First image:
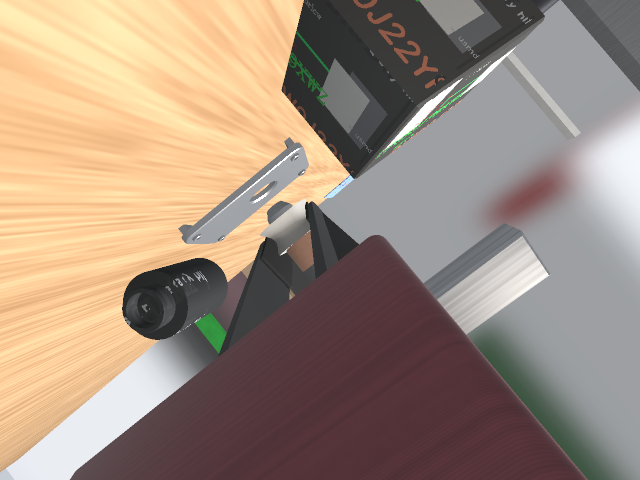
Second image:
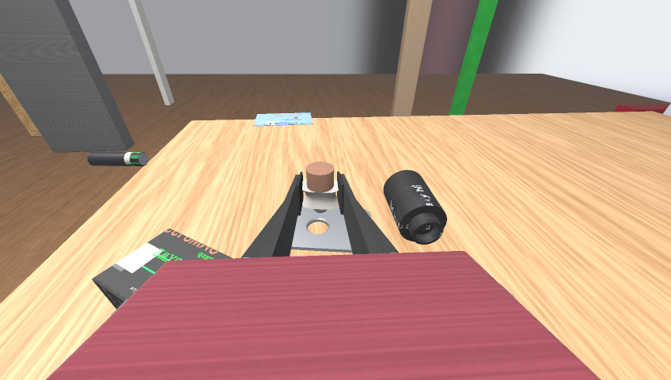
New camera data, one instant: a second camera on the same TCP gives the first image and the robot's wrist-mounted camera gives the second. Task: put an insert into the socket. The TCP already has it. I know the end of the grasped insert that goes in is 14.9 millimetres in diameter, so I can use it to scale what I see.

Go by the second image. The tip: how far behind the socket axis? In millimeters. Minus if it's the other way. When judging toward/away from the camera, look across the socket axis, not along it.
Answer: +11.3
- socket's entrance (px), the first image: [263, 192]
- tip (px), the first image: [274, 206]
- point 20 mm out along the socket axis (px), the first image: [290, 225]
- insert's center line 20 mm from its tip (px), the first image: [299, 237]
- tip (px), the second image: [320, 208]
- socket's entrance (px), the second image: [317, 225]
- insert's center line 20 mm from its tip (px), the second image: [320, 186]
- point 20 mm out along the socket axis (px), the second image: [317, 203]
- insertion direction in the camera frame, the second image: [-0.02, 0.83, 0.56]
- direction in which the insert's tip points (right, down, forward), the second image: [-0.02, 0.83, 0.56]
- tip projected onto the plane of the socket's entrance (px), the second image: [320, 215]
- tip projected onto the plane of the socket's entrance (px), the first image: [266, 196]
